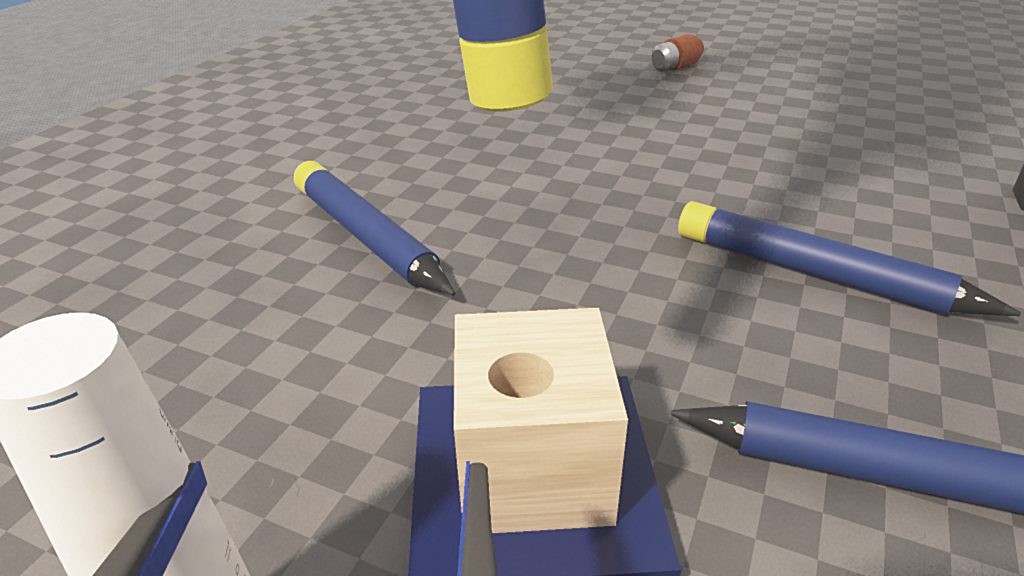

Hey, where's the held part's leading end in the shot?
(511, 97)
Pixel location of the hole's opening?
(520, 374)
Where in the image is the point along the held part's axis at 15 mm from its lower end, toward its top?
(501, 19)
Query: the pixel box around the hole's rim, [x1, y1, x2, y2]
[488, 352, 554, 397]
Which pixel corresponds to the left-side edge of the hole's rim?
(487, 374)
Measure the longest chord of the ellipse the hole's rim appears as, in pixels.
66 px
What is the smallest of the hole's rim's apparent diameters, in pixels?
45 px
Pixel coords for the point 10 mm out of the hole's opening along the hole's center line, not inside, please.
(520, 344)
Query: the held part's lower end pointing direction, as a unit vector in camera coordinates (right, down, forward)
[0.13, 0.82, 0.56]
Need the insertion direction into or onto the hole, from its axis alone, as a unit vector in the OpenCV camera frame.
[0.02, 0.81, 0.59]
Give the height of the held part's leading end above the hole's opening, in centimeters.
7.39 cm
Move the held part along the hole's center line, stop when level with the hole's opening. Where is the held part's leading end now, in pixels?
(516, 374)
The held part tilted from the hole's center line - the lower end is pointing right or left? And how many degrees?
right, 7°
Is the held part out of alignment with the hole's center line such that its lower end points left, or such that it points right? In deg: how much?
right, 7°
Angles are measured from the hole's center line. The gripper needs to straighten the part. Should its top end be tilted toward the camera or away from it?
toward
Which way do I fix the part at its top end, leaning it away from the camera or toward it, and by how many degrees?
Toward the camera, 2°
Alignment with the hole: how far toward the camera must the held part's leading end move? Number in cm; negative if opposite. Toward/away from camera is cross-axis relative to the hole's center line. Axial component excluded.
0.00
